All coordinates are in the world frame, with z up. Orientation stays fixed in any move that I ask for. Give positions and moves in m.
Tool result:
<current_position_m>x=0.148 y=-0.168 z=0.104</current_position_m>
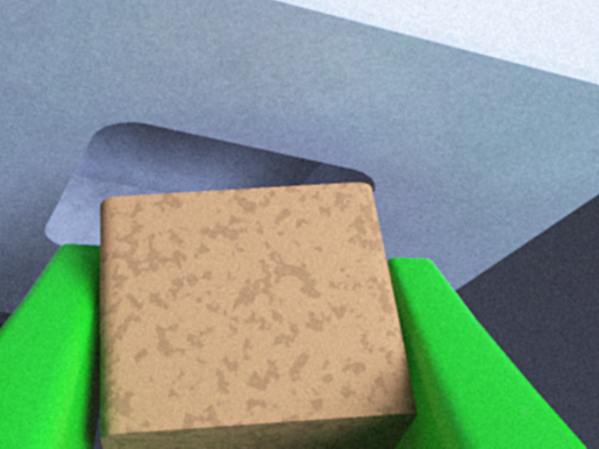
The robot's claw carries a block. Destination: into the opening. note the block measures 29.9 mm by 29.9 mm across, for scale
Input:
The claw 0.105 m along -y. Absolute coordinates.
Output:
x=0.148 y=-0.273 z=0.104
